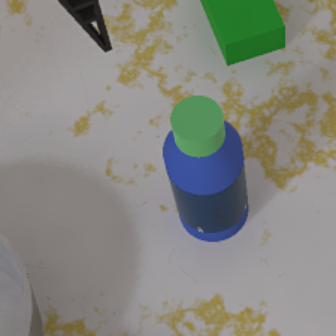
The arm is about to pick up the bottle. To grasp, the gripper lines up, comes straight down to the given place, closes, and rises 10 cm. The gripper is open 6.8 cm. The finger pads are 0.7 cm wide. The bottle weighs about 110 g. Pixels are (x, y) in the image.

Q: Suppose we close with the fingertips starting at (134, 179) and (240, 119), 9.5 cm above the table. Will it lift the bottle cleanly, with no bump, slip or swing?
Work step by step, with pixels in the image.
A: Way in: clear.
The fingers overlap it by 2.3 cm from their tips.
Width at the pads: 3.3 cm
Once gripped, the pads press on it about 15° from head-on.
Weight: about 110 g
Center of mass: (207, 174), 0.2 cm horizontally from the middle of where it's gripped
The pads can hold that.
Answer: Yes
